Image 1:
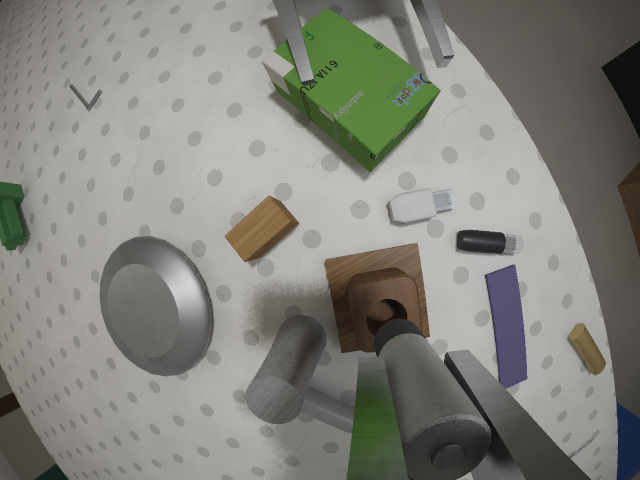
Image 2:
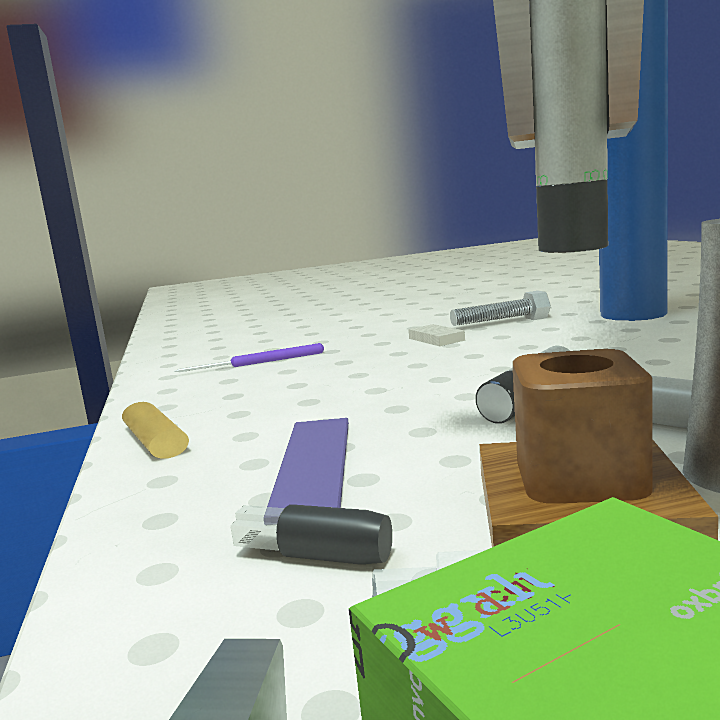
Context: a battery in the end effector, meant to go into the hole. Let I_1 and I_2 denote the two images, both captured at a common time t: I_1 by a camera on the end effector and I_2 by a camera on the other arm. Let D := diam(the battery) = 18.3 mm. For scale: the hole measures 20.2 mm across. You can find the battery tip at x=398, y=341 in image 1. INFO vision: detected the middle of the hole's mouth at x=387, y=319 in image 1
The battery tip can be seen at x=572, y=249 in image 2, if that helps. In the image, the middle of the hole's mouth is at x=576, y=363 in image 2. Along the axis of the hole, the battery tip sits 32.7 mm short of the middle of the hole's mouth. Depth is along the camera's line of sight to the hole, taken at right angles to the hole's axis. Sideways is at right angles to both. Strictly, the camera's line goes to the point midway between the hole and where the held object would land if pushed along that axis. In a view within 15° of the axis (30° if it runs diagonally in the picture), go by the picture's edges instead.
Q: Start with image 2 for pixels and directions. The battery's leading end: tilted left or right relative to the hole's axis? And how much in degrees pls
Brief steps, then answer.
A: Leading end at x=572, y=249
50 mm back along its center line: x=568, y=53
If it were straight, that would be at x=567, y=53
The difference has a component of 0.9 px right
At about 4.11 px/mm, that's 0.9 / 4.11 = 0.2 mm
Its rear end leans asin(0.2 / 50) = 0° that way
Answer: 0°
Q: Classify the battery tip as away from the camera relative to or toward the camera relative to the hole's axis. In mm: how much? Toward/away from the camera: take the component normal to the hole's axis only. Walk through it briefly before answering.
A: Image 2: leading end at x=572, y=249, hole at x=576, y=363
Image 1: leading end at x=398, y=341, hole at x=387, y=319
Let g be the gap along the axis, d the offset away from image 2's camera, and s the offset to the right in image 2
s ≈ 0.0 mm
In image 2 it looks 31.5 mm out along the axis: 0.97 g + 0.26 d = 31.5
In image 1 it looks 9.5 mm out along the axis: 0.3 g + 0.86 d - 0.42 s = 9.5
Solving: g = 32.6 mm, d = -0.3 mm
Answer: Toward, 0.3 mm
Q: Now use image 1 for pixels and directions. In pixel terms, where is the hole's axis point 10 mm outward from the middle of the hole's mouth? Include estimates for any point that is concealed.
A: x=389, y=325
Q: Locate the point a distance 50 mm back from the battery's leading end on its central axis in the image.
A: x=429, y=413
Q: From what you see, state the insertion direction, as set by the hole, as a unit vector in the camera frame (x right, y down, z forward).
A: [0.09, -0.02, 1.00]
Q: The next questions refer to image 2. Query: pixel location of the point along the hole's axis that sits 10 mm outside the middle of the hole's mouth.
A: x=575, y=329
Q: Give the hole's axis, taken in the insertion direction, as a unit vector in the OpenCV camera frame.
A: [0.10, 0.97, 0.23]
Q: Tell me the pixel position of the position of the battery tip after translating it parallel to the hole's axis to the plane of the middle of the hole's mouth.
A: x=576, y=364
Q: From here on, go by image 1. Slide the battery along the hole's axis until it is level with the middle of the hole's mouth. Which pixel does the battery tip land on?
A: x=387, y=318
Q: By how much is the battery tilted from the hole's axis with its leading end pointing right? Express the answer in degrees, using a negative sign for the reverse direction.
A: 0
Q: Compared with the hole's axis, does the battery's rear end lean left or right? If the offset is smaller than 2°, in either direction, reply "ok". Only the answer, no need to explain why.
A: ok
